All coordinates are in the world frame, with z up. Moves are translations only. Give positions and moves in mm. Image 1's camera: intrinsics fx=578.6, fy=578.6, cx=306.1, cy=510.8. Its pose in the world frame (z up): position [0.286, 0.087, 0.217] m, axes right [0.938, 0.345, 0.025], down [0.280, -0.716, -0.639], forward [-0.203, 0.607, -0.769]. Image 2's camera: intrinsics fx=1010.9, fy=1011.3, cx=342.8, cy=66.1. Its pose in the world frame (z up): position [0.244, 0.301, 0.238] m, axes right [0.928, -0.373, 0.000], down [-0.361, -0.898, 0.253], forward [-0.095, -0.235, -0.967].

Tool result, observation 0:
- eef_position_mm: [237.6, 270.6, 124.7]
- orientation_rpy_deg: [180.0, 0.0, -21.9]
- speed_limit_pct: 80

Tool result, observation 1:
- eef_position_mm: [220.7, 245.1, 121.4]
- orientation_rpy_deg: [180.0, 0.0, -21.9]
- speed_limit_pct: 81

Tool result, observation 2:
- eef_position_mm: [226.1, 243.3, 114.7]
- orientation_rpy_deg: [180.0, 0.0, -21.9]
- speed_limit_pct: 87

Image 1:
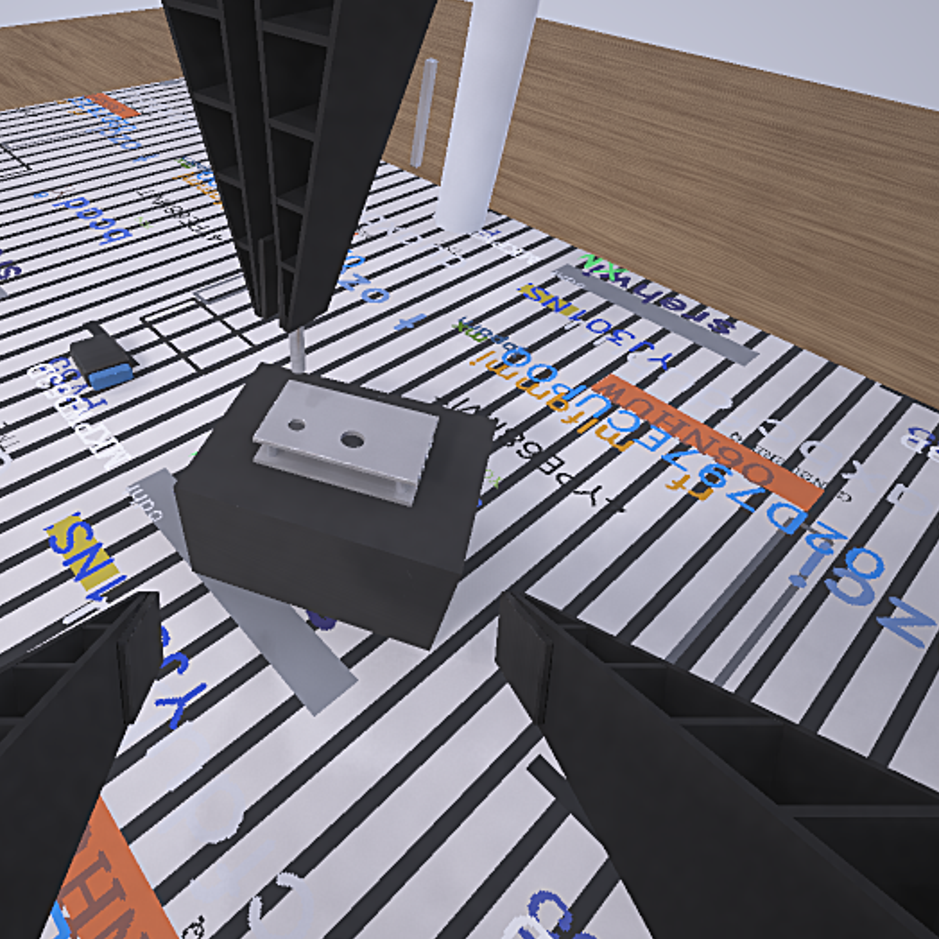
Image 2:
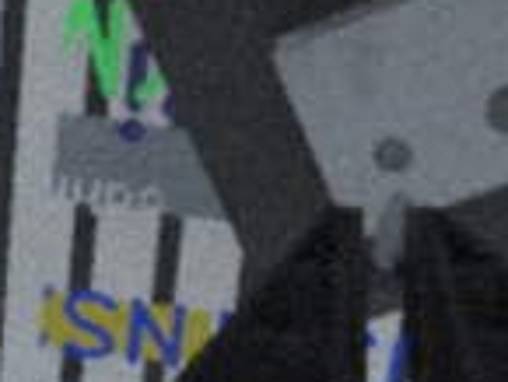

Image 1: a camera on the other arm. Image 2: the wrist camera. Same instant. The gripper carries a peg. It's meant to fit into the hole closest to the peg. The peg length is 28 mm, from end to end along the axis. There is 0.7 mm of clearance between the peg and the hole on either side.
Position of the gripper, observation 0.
[237.6, 270.6, 124.7]

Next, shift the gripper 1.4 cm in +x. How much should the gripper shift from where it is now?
[14.0, 0.0, 0.0]

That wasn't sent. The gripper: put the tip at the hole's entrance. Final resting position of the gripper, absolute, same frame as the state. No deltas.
[225.9, 242.7, 90.5]
